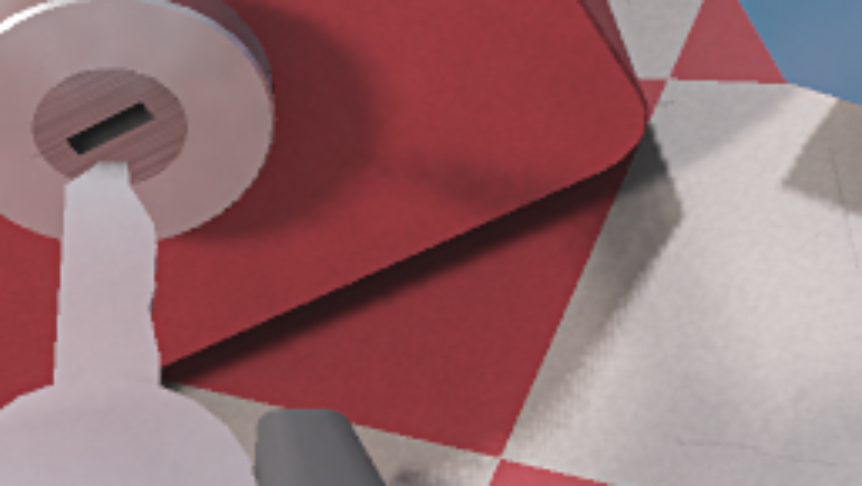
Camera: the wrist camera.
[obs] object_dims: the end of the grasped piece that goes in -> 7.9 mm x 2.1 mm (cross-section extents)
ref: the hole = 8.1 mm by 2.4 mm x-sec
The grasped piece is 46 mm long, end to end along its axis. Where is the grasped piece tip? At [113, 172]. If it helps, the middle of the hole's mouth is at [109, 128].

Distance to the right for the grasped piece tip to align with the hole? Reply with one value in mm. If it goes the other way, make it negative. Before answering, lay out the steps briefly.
Tip at [113, 172], hole at [109, 128]
Gap along the axis ≈ 6.6 mm
Pushed straight in, it lands at [113, 121]
Its miss has a component of 3.7 px to the right
Scale that way ≈ 11.2 px/mm
Offset = 3.7 / 11.2 = 0.3 mm
Answer: -0.3
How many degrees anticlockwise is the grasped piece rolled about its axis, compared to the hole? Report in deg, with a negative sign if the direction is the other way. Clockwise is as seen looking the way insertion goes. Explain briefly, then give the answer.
Across its tip, its midline runs from [99, 171] to [127, 172]
Matched to the hole, that would run from [102, 177] to [125, 166]
So it's rolled about 33° clockwise
Answer: -33
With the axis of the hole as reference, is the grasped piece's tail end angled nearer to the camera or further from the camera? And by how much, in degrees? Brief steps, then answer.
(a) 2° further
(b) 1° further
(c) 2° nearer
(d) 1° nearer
Tip at [113, 172]
30 mm back along its center line: [105, 448]
If it were straight, that would be at [113, 457]
The difference has a component of 8.6 px nearer to the camera
At about 9.2 px/mm, that's 8.6 / 9.2 = 0.9 mm
Its tail end leans asin(0.9 / 30) = 2° that way, so its tip points further from the camera
Answer: c
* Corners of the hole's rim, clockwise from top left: [64, 139], [140, 100], [155, 118], [79, 155]
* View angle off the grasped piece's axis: 41°
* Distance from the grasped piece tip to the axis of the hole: 0.9 mm
